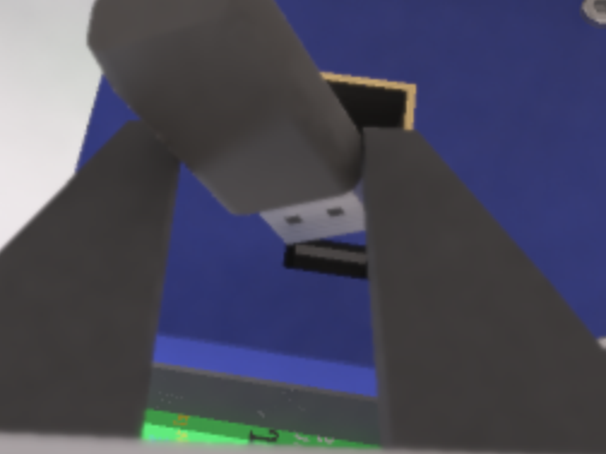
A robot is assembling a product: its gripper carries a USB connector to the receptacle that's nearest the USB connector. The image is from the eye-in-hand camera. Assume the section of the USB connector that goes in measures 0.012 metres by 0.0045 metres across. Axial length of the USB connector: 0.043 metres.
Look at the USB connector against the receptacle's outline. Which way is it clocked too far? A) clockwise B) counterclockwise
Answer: B
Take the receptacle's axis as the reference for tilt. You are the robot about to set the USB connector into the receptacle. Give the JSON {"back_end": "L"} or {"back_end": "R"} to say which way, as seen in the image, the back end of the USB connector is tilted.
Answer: {"back_end": "L"}
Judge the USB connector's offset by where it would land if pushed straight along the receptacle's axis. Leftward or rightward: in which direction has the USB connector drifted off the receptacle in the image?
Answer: Leftward
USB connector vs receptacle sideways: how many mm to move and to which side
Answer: 1 mm, right
